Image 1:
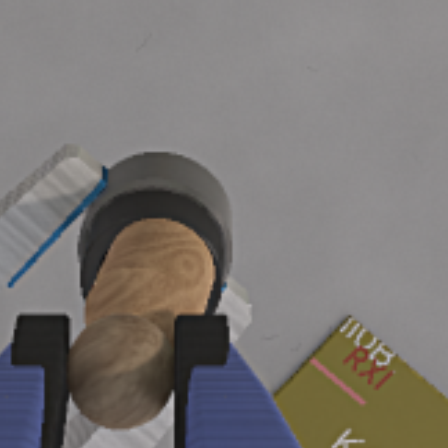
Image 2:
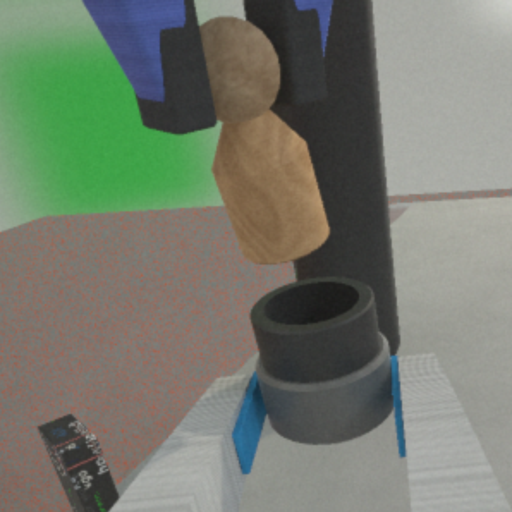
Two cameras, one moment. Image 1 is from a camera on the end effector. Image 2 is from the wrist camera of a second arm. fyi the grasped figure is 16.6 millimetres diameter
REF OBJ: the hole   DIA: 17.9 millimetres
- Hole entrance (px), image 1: (151, 281)
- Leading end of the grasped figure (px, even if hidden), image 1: (161, 266)
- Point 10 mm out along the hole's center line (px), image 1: (147, 312)
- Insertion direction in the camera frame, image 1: [0.04, -0.22, 0.97]
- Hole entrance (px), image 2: (311, 302)
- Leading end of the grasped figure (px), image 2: (286, 242)
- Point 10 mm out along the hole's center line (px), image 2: (301, 250)
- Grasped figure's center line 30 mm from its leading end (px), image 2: (230, 68)
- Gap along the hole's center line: 9.3 mm
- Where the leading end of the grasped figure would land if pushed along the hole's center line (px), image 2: (296, 289)
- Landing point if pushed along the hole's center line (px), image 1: (164, 239)

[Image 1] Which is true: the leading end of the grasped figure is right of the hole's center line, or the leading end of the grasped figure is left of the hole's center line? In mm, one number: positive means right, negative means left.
1.3

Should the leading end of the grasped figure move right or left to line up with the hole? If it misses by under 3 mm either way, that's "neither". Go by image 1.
neither

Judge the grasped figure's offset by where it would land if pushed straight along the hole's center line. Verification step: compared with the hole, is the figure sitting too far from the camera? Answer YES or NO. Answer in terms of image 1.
NO

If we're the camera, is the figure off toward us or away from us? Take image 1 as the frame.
toward us

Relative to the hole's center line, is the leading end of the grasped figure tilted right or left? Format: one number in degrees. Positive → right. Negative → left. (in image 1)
7

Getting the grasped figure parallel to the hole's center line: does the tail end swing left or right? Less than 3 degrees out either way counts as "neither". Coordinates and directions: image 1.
Right

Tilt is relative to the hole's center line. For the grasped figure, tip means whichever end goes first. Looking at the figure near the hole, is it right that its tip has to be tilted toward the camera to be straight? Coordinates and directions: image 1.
No

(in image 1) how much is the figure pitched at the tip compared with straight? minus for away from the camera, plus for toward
+3°

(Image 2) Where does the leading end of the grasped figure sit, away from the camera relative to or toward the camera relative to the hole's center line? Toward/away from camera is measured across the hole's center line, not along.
Away

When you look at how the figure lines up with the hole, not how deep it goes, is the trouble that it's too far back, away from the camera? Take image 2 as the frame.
Yes

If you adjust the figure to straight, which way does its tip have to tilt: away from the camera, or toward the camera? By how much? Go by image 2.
Toward the camera, 6 degrees

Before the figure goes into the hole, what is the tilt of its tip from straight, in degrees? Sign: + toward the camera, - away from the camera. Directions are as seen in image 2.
-6°
